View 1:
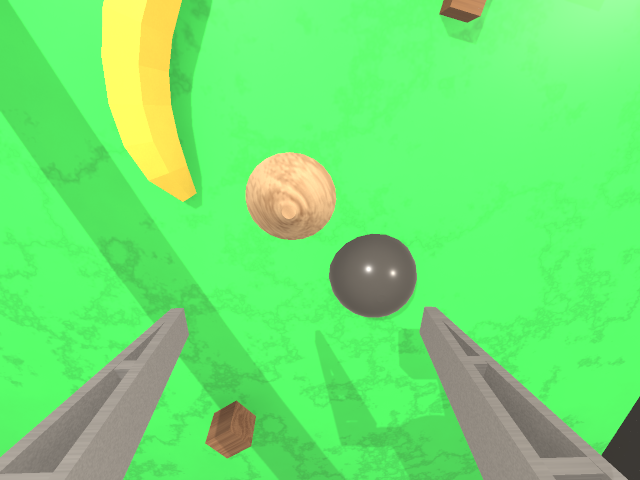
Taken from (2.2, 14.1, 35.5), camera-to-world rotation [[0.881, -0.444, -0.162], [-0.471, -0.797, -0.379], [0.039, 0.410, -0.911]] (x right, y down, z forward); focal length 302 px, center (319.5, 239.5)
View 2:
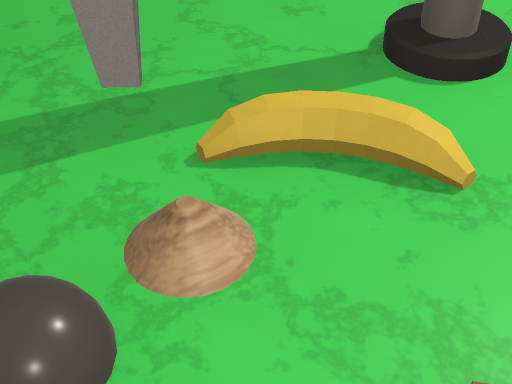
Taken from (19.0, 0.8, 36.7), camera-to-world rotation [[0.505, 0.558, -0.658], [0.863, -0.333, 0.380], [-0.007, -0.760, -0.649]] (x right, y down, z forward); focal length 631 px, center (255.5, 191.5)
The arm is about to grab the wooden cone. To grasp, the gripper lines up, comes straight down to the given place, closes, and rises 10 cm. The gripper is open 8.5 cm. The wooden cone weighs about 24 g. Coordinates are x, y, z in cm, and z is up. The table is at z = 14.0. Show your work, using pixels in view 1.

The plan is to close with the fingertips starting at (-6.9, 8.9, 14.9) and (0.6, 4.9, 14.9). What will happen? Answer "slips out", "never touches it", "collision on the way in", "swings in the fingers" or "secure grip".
Open fingertips: (233, 235) and (349, 233)
Their height above the table: 0.9 cm
Way in: clear.
The fingers overlap it by 0.6 cm from their tips.
They meet a corner or a slope.
That's too steep for friction to hold.
Answer: slips out
